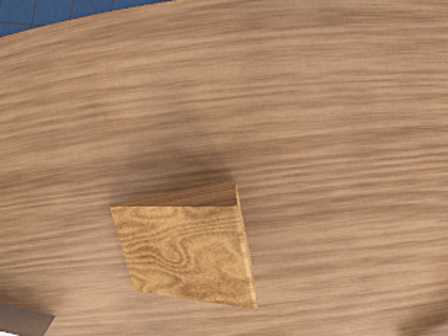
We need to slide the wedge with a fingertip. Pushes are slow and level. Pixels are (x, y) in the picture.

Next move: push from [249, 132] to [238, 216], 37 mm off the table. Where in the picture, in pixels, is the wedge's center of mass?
[199, 244]

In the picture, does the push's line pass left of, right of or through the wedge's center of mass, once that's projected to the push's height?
Right of it

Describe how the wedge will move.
It slides, and turns clockwise by about 15° (seen from above).
